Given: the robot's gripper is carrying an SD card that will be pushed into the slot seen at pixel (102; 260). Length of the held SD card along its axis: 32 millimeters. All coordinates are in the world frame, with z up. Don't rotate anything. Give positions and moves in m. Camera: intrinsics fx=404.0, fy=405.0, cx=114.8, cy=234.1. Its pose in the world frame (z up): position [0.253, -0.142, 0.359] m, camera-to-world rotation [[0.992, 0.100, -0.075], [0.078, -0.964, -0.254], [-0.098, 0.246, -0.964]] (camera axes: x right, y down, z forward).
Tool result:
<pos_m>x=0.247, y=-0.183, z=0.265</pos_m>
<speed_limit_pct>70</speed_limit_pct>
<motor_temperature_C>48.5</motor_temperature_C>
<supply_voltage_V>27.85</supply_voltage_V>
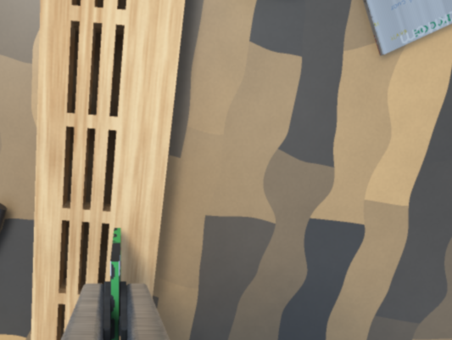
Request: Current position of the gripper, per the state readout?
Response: x=0.247, y=-0.183, z=0.265
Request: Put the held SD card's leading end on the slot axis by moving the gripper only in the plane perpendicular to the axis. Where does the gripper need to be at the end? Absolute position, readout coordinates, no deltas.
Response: x=0.242, y=-0.183, z=0.265
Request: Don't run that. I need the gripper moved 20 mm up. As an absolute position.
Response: x=0.247, y=-0.183, z=0.285
